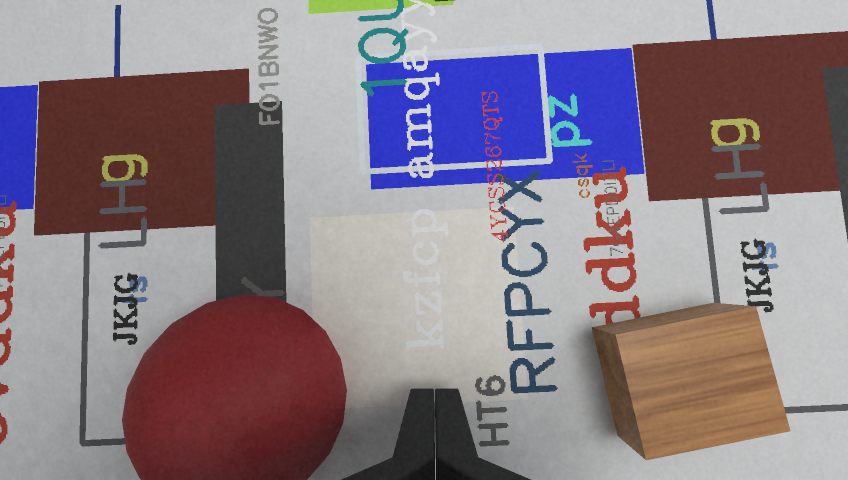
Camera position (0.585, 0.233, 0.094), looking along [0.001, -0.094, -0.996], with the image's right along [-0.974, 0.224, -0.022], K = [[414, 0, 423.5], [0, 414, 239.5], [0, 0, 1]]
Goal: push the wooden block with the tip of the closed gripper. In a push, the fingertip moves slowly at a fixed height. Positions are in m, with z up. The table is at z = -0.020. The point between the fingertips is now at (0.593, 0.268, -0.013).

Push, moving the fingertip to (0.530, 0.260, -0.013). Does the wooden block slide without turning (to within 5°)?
No

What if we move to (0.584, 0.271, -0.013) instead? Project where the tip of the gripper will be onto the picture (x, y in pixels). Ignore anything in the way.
(471, 426)
